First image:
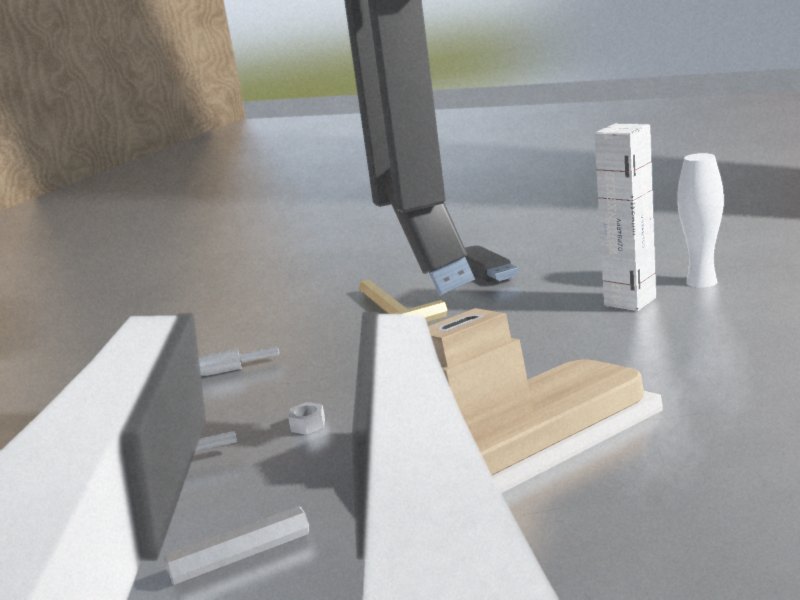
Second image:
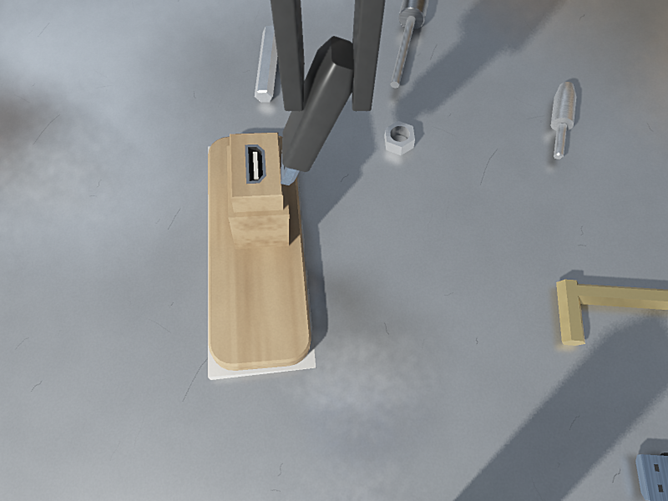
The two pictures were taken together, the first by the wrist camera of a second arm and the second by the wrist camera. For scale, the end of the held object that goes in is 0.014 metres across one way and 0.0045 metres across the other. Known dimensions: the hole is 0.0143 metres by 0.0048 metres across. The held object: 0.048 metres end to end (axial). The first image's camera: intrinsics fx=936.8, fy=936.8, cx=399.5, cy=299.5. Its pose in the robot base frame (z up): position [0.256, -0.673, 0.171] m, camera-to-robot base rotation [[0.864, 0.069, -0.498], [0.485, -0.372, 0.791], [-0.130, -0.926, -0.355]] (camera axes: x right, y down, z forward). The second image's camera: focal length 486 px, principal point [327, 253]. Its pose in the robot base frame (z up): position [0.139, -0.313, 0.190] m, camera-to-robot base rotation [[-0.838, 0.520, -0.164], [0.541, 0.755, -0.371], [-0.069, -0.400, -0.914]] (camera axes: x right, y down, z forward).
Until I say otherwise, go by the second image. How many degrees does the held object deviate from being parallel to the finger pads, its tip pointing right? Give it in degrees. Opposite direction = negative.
-21
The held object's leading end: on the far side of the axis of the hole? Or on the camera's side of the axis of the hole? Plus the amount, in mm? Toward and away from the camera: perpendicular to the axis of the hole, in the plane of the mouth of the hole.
Camera's side, 8 mm
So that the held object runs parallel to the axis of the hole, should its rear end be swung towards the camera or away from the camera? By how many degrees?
Towards, 5°
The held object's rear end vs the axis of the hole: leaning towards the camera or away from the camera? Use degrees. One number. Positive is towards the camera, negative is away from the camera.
-5
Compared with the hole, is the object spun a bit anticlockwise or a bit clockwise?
clockwise
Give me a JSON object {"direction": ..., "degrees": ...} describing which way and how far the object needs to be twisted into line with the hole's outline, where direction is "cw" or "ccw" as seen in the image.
{"direction": "ccw", "degrees": 6}
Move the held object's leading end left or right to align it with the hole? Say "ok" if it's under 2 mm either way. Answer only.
Left
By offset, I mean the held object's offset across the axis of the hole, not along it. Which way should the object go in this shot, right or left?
It should go left.
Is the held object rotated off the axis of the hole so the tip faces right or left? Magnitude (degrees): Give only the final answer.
Left, 17°
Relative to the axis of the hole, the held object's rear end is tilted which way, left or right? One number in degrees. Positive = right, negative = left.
17
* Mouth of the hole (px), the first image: [459, 322]
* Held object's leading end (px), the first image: [456, 288]
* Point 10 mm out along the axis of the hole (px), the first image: [453, 294]
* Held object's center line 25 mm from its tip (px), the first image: [426, 223]
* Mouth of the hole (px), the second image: [255, 163]
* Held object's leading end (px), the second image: [287, 168]
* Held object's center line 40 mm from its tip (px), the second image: [332, 75]
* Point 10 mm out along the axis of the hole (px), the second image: [253, 146]
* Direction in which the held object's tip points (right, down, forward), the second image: [-0.36, 0.48, 0.80]
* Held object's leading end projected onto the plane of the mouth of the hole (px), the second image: [287, 183]
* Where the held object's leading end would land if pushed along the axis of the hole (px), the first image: [461, 311]
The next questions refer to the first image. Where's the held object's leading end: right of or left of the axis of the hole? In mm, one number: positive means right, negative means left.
1
